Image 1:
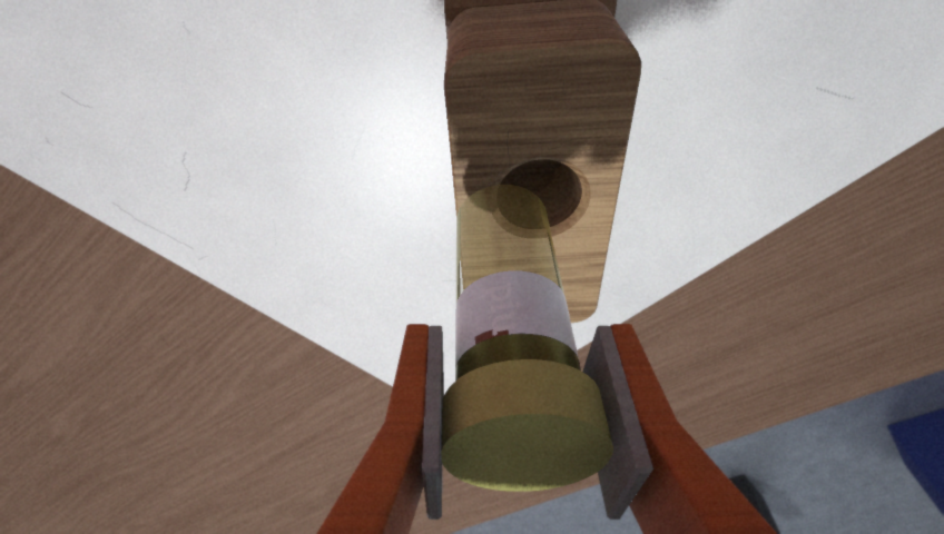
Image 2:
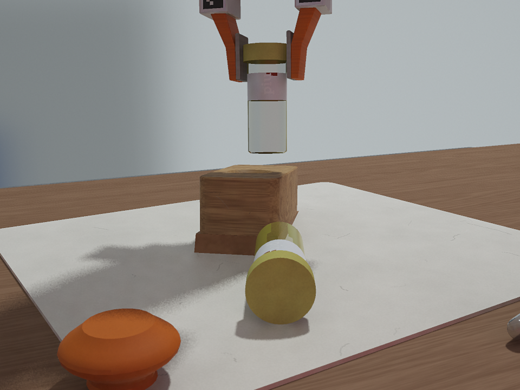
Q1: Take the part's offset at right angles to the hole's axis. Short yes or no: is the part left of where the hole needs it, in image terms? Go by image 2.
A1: No

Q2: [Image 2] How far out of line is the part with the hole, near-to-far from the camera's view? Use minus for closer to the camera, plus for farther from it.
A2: -5 mm

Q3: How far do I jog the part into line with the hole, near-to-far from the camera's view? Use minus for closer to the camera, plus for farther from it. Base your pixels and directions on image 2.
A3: +5 mm

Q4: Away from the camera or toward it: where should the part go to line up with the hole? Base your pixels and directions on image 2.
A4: Away from it
